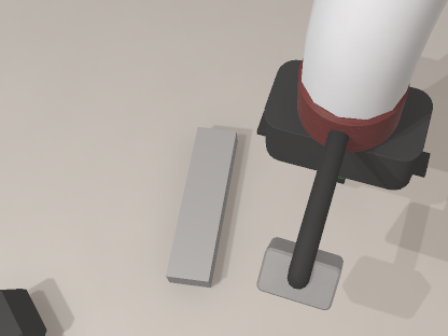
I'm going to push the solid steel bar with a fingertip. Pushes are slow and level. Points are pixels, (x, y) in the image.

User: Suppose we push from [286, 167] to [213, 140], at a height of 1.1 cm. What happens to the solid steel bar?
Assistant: It slides, and turns counterclockwise by about 20° (seen from above).
